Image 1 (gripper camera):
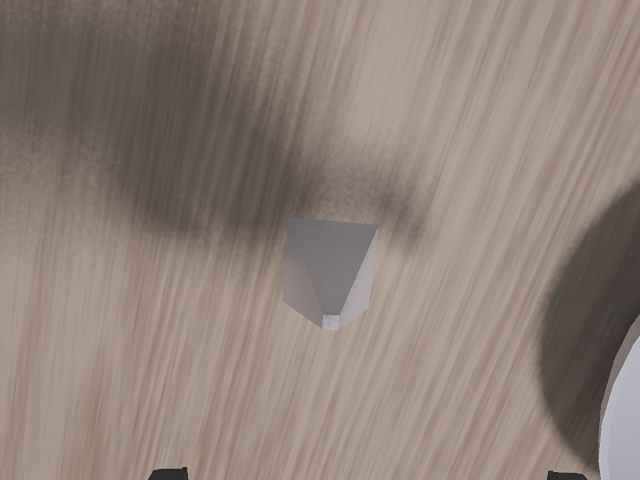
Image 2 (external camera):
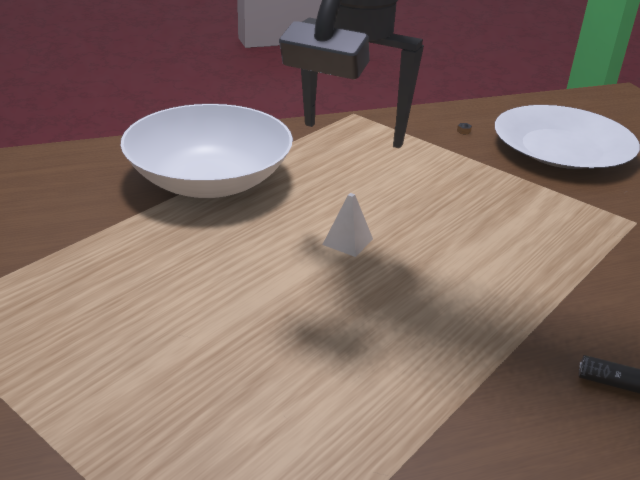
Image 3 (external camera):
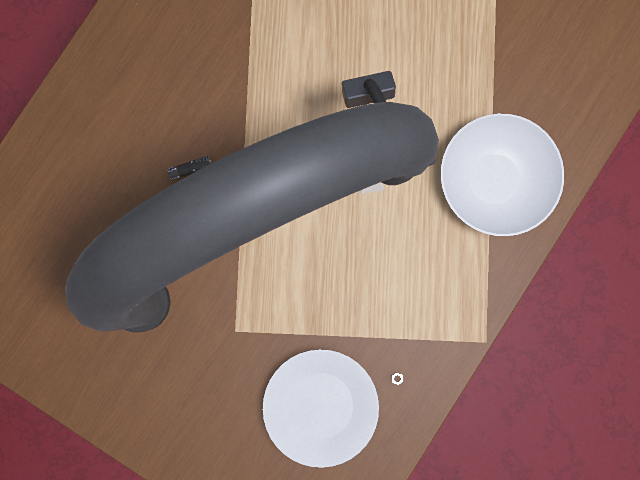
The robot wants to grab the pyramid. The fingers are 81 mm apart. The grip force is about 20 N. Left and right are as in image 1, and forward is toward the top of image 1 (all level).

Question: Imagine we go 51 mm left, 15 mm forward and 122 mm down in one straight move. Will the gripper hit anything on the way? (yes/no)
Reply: yes
